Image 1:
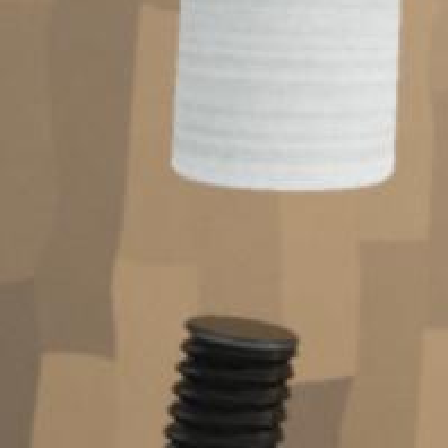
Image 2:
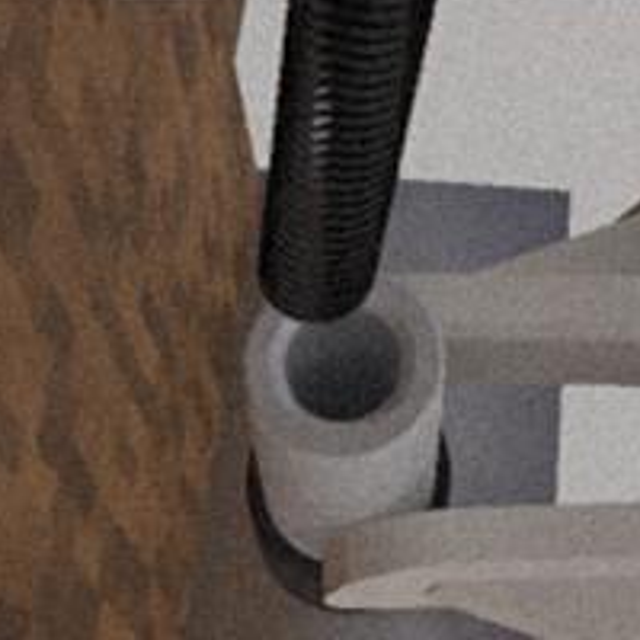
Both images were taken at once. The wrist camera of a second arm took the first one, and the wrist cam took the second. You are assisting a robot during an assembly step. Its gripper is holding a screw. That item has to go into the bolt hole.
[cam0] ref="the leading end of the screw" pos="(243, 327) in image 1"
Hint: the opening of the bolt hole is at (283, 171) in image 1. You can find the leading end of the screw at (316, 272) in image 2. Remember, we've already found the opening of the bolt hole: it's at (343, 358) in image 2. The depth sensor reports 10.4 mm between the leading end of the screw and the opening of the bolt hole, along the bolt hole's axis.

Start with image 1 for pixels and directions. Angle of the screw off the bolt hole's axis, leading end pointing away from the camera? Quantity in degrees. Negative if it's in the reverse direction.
6

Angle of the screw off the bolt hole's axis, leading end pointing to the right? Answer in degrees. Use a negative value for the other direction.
8

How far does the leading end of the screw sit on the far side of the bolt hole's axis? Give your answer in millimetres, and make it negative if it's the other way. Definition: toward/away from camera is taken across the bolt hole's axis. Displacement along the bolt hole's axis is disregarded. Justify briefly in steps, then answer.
Image 1: leading end at (243, 327), bolt hole at (283, 171)
Image 2: leading end at (316, 272), bolt hole at (343, 358)
Let g be the gap along the axis, d the offset away from image 1's camera, and s the offset to the right in image 1
s ≈ -2.1 mm
In image 1 it looks 10.1 mm out along the axis: 0.99 g - 0.15 d = 10.1
In image 2 it looks -1.4 mm across the axis (right is positive): -1.0 d - 0.08 s = -1.4
Solving: g = 10.4 mm, d = 1.6 mm
So: 1.6

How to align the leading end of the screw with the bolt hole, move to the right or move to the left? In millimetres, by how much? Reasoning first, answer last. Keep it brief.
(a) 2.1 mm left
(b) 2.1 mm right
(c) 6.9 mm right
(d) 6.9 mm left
Leading end at (243, 327), bolt hole at (283, 171)
Gap along the axis ≈ 10.4 mm
Pushed straight in, it lands at (251, 167)
Its miss has a component of 32.2 px to the left
Scale that way ≈ 15.19 px/mm
Offset = 32.2 / 15.19 = 2.1 mm
So: b
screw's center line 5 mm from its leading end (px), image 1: (228, 407)
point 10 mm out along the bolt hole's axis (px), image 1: (275, 328)
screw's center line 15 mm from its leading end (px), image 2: (337, 144)
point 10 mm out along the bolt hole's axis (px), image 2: (340, 306)
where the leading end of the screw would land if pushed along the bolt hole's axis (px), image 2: (321, 329)
